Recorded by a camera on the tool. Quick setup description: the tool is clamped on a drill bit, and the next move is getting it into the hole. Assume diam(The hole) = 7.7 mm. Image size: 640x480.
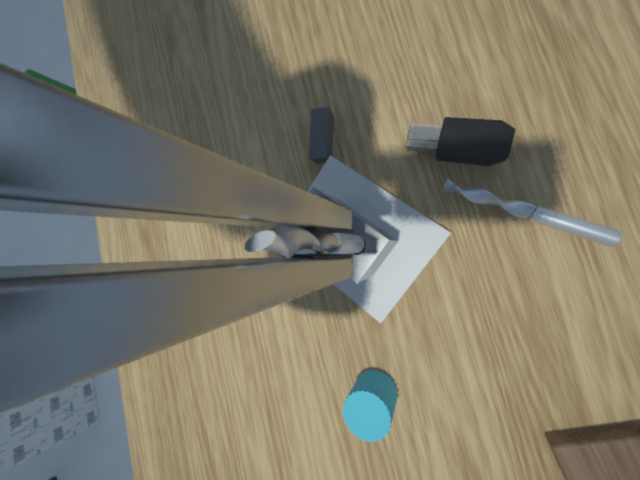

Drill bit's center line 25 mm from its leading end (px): (336, 243)
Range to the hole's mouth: 11.8 cm
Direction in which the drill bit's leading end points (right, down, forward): [0.37, 0.03, 0.93]
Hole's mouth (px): (356, 245)
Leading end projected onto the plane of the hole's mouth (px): (356, 244)

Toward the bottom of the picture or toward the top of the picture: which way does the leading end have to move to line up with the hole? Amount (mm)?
0.5 mm down

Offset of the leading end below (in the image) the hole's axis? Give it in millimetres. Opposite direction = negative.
-0.5

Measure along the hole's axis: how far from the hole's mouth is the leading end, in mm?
Unclear from nearly end-on: roughly 0 to 2 mm. A side view would settle it.
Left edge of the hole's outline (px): (347, 245)
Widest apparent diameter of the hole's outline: 19 px
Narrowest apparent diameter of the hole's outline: 18 px

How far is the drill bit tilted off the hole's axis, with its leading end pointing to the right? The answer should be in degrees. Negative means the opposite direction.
0
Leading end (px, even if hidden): (356, 244)
